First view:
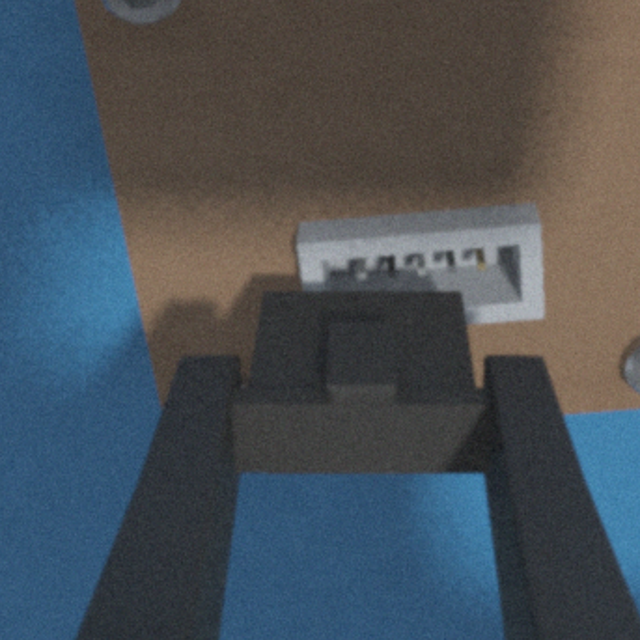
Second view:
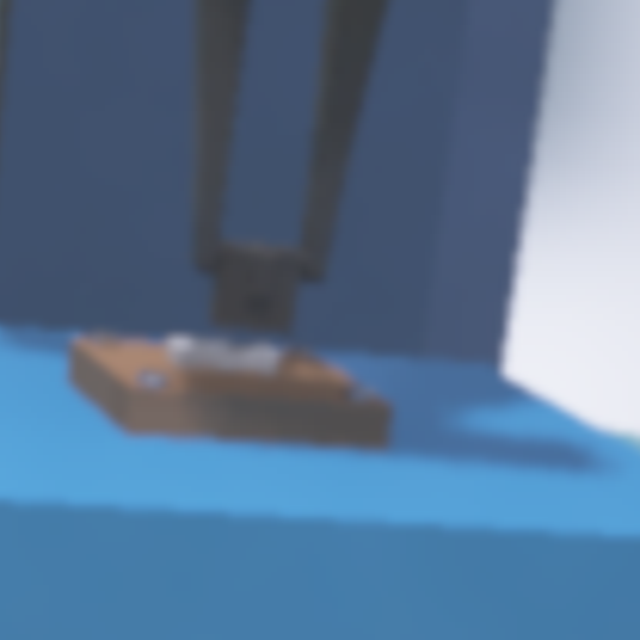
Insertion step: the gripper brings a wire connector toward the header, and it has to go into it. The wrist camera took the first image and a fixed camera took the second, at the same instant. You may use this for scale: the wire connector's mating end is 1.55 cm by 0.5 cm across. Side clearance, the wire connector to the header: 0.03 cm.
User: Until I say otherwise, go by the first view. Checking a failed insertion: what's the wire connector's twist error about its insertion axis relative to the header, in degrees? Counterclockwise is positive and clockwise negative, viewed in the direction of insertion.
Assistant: -6°
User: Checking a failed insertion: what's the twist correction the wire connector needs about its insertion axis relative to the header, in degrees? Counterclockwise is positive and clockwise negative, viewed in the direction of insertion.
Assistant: 6°
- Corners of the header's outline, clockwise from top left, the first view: (321, 260), (519, 244), (522, 302), (328, 318)
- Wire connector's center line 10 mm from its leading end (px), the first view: (362, 390)
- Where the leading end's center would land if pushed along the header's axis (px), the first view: (362, 289)
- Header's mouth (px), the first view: (422, 281)
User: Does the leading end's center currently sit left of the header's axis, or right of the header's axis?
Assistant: Left
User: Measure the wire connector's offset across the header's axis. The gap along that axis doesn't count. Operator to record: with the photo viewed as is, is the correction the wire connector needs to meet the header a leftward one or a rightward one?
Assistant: Rightward
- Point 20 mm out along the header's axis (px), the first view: (437, 449)
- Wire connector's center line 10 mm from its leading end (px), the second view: (256, 276)
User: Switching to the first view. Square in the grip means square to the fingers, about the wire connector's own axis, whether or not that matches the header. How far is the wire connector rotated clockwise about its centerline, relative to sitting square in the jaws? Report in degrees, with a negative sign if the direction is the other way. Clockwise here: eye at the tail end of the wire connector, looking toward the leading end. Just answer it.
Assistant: 0
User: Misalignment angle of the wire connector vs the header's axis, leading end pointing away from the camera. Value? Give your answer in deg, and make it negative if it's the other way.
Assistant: 4
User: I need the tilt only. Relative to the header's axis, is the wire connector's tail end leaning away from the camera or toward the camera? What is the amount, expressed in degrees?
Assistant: 4 deg toward
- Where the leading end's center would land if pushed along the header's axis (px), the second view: (247, 347)
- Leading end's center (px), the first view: (362, 316)
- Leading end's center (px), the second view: (249, 328)
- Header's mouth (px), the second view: (222, 346)
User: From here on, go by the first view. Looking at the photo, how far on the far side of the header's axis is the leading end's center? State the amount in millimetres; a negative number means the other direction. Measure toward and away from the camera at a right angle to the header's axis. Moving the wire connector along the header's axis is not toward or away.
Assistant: 1
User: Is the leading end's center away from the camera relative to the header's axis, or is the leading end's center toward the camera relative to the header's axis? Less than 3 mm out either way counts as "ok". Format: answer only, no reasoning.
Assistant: ok
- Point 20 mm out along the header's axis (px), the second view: (234, 241)
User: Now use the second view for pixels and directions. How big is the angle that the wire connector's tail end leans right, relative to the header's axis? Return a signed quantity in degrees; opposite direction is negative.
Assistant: 1
